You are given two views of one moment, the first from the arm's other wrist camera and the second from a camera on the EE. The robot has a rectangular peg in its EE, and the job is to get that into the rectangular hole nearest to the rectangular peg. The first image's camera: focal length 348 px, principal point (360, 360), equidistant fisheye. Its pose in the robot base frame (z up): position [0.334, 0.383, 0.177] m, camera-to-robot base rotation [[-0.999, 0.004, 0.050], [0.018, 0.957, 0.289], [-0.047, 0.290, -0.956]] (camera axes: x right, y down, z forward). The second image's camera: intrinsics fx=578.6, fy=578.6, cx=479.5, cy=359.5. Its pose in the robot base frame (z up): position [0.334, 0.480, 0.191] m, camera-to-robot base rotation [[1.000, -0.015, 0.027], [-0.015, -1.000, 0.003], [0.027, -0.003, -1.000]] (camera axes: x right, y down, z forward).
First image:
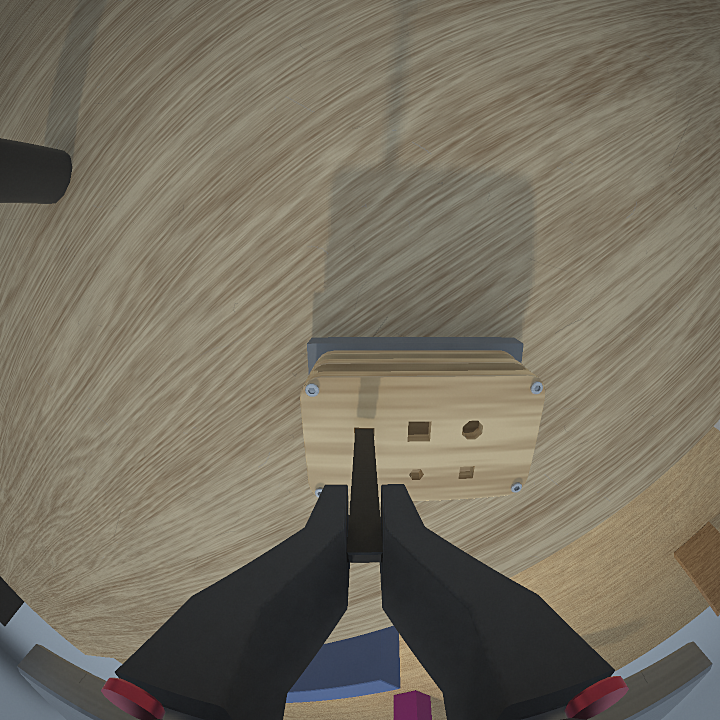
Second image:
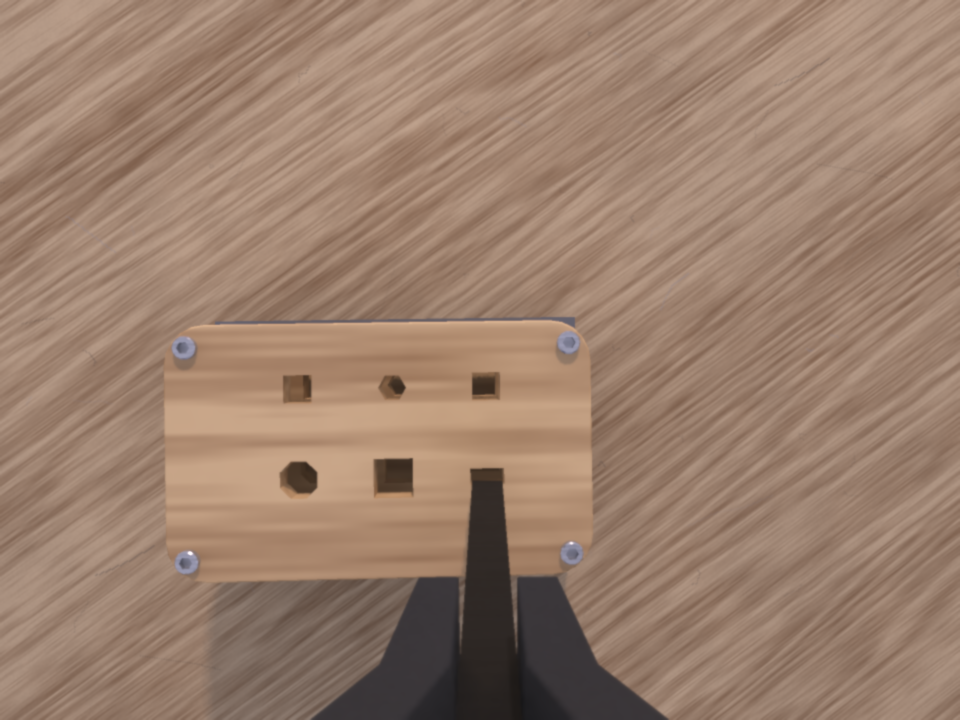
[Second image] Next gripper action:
Tilt the rectangular peg's rear end 2 deg to the right and 9 deg toward the top of the picture, pivoting on its leading end. Move the rectangular peg 2 mm toward the top of the picture. Then guide it straight in.

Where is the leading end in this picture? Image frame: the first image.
(364, 432)

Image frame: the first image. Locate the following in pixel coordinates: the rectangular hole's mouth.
(364, 432)

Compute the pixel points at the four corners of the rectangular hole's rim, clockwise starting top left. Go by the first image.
(354, 427), (374, 427), (374, 436), (354, 436)

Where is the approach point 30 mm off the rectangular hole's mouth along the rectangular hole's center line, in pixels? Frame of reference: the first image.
(361, 474)

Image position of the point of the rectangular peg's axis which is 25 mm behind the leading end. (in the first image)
(364, 457)

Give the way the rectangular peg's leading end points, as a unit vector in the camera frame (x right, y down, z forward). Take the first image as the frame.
[0.01, -0.15, 0.99]

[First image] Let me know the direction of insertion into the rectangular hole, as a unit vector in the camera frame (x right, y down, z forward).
[0.05, -0.29, 0.96]

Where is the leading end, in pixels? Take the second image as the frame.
(487, 485)

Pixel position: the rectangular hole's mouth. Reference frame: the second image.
(487, 476)

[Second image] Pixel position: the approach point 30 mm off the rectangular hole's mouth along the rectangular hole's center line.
(493, 507)

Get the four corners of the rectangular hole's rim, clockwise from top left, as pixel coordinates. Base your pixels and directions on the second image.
(470, 468), (504, 467), (504, 484), (470, 484)

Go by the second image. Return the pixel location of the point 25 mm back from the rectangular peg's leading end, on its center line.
(487, 532)

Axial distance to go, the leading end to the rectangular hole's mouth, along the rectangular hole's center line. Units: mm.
3 mm

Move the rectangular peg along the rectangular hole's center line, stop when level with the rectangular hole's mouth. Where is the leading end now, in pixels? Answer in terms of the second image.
(486, 483)

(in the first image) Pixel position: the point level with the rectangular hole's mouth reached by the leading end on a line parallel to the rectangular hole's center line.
(364, 428)

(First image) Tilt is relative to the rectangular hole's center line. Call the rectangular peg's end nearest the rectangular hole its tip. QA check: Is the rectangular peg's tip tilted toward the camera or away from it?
The tip is tilted 9° away from the camera.
